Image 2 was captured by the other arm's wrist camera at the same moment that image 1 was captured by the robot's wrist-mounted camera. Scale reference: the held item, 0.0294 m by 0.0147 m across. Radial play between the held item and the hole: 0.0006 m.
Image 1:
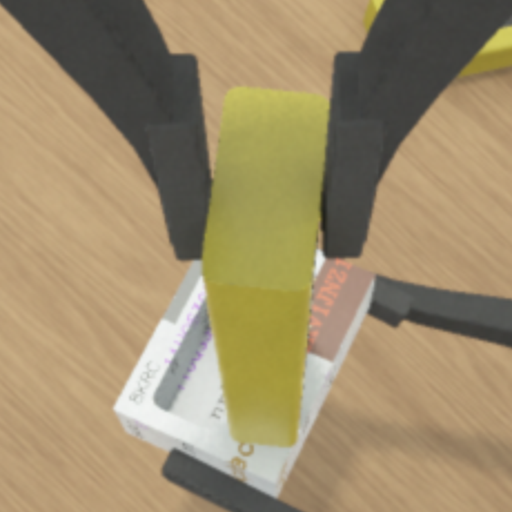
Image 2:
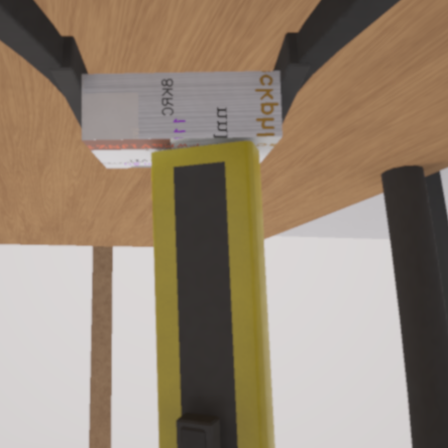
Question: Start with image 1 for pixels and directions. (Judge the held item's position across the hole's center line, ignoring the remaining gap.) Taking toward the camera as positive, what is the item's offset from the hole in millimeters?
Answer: 7.3 mm

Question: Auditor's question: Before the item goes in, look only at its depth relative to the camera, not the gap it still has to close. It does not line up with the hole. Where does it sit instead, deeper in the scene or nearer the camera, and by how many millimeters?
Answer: Nearer the camera, 7.3 mm

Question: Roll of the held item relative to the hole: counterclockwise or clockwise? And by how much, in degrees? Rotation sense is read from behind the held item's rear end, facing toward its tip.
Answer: 19 deg counterclockwise

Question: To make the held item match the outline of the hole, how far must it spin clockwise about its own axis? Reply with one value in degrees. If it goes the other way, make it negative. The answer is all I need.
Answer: 19

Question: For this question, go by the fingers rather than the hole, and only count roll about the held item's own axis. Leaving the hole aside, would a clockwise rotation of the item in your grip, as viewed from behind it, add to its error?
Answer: Yes

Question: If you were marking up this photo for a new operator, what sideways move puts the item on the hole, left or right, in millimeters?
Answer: Left, 12.1 mm

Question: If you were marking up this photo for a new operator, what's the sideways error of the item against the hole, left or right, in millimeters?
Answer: Right, 12.1 mm

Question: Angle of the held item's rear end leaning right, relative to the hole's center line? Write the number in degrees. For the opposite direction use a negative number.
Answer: 1

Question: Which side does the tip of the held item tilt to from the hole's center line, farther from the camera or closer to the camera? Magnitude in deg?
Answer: 1 deg farther

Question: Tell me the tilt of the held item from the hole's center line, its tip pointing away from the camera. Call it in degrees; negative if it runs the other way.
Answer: 1
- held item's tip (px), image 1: (270, 380)
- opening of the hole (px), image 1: (211, 358)
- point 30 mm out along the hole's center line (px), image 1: (199, 302)
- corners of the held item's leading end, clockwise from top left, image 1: (244, 313), (310, 320), (296, 448), (228, 441)
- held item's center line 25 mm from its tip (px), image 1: (269, 339)
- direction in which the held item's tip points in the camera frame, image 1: [0.00, 0.25, 0.97]
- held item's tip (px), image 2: (205, 152)
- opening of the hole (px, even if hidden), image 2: (204, 157)
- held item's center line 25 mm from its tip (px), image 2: (209, 238)
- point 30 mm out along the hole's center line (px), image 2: (207, 251)
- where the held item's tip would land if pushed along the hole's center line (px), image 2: (205, 147)
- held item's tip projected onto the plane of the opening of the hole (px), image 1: (270, 382)
